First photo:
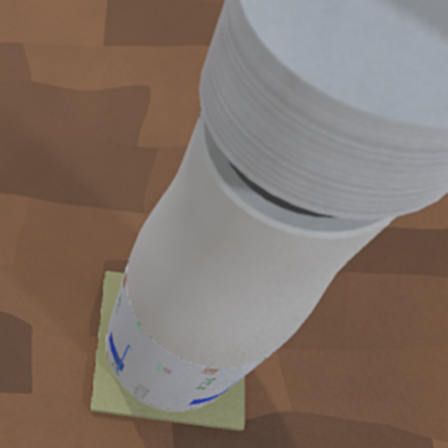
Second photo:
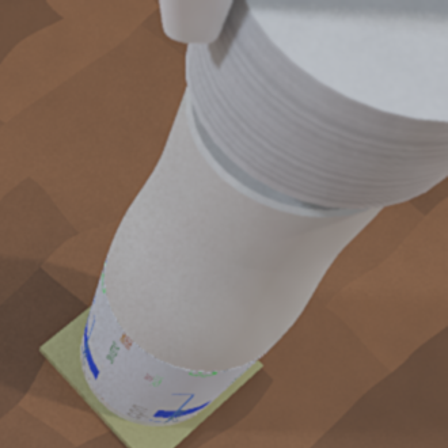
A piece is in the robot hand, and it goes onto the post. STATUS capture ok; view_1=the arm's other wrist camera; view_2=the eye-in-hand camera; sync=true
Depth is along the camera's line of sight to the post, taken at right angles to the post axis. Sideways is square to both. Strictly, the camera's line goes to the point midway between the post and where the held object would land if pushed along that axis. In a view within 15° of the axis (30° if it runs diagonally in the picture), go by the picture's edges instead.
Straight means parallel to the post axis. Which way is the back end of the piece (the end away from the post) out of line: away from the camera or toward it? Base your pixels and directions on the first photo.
Away from the camera
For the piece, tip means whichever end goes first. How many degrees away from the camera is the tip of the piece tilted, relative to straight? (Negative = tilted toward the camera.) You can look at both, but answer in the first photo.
-3°
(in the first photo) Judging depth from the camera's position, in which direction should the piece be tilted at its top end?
Toward the camera's position
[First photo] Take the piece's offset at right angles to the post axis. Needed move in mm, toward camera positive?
0.7 mm
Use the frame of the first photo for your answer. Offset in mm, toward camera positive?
-0.7 mm
